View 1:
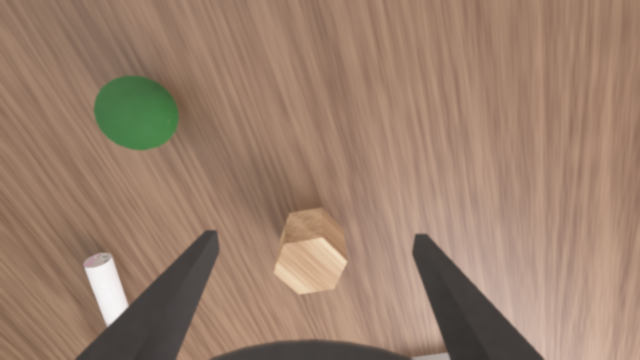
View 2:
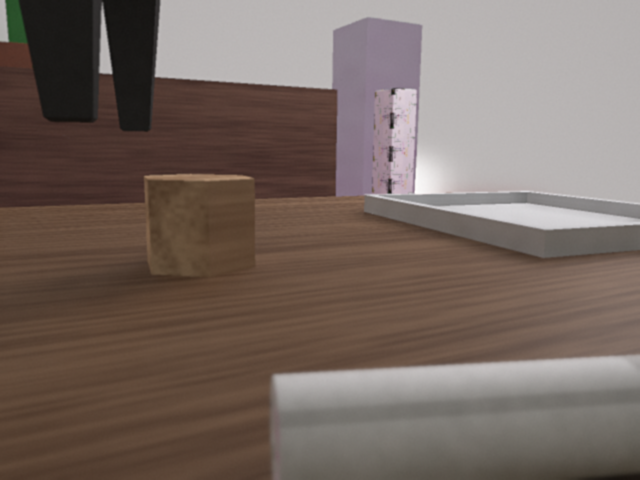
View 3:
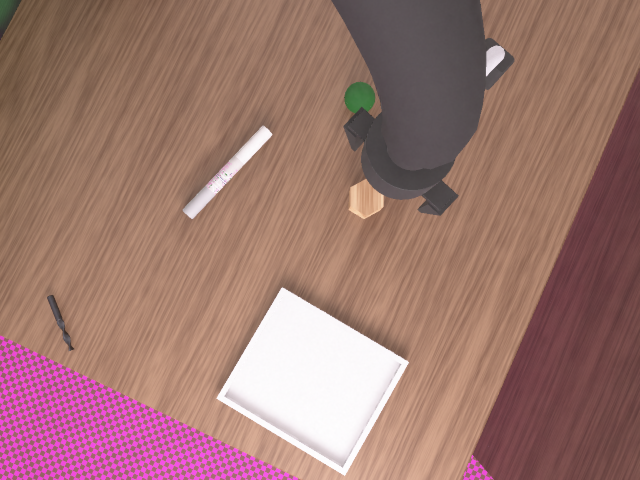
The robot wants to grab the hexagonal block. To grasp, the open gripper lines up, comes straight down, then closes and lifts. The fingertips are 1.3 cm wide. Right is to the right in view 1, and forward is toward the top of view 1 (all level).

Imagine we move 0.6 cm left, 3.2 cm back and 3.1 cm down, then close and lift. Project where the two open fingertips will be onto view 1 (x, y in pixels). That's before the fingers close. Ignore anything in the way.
(230, 253) and (383, 256)

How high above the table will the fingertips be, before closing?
2.0 cm

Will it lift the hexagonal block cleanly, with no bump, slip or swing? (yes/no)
yes

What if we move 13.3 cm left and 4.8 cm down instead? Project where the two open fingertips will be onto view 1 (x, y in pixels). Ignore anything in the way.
(28, 194) and (180, 196)

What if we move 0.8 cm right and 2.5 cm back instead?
(241, 280) and (423, 282)
